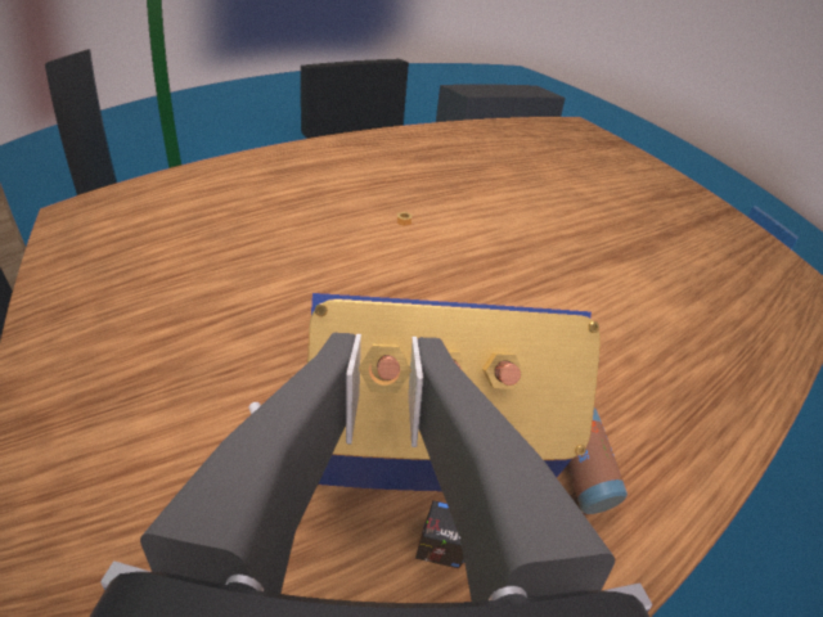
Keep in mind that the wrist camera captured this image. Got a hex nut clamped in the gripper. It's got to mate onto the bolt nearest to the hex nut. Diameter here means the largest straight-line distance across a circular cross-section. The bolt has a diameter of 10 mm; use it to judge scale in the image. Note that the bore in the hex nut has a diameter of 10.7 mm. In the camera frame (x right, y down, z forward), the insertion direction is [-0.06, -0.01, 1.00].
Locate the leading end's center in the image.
x=385, y=366
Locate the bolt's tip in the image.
x=388, y=369
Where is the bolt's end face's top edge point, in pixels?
x=388, y=358
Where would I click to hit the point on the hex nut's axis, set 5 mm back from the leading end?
x=385, y=368
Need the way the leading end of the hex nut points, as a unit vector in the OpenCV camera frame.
[-0.03, 0.01, 1.00]
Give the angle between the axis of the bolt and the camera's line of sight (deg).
8.2
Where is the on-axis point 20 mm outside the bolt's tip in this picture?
x=389, y=376
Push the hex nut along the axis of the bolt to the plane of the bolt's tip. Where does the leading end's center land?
x=385, y=357
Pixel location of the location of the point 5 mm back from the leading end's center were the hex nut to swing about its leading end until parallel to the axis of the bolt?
x=385, y=368
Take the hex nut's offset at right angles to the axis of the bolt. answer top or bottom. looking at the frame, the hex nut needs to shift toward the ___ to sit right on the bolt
bottom
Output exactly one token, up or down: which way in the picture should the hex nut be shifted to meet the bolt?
down
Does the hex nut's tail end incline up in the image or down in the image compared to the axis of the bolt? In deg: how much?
1.1° up
